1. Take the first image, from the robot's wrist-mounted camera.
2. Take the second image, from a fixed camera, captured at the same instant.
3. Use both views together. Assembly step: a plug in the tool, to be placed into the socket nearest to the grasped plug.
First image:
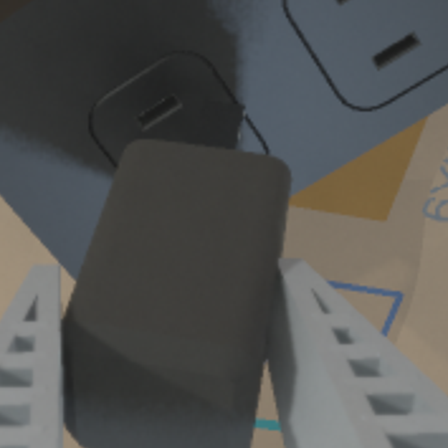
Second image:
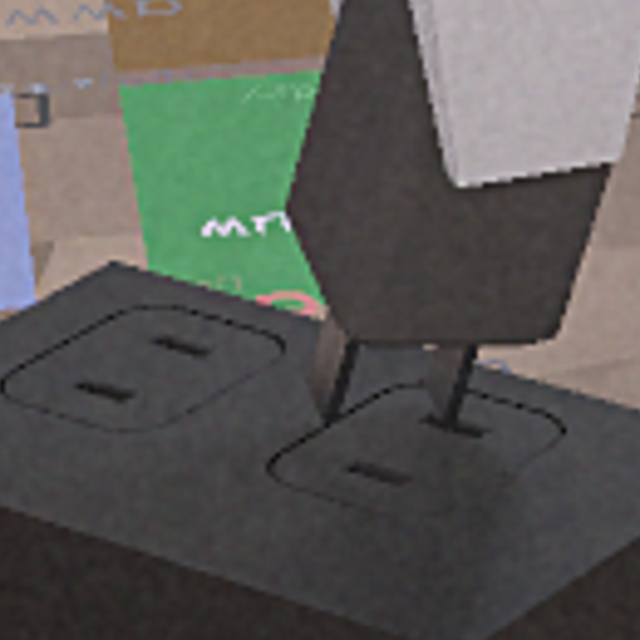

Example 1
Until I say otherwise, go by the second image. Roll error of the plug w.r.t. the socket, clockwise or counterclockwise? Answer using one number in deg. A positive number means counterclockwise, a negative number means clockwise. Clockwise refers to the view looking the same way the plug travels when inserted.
-35

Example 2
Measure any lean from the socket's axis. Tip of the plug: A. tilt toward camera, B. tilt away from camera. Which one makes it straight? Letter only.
A

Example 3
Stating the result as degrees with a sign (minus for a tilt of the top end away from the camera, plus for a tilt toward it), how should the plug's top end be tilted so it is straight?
-12°

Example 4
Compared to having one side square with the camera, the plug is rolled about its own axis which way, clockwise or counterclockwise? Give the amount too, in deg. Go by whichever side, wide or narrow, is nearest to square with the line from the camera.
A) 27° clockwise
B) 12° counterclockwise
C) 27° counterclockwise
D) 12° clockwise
C

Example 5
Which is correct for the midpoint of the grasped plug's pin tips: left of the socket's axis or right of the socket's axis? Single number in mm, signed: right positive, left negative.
-3

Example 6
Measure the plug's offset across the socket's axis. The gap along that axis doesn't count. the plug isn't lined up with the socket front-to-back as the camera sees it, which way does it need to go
forward, toward the camera
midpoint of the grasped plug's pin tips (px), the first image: [222, 137]
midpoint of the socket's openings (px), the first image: [180, 141]
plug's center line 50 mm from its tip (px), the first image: [159, 383]
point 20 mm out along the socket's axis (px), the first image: [194, 204]
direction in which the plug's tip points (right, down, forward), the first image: [0.23, -0.66, 0.72]
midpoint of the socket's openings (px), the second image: [416, 448]
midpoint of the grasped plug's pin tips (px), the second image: [380, 406]
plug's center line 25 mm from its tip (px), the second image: [439, 206]
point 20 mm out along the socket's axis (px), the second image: [409, 264]
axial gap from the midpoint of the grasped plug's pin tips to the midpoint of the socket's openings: 2 mm
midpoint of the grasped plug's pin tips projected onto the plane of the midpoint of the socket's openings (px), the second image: [380, 425]
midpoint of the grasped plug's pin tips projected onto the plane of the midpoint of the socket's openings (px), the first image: [220, 131]

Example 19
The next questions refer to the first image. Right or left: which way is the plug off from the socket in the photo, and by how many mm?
Right, 7 mm
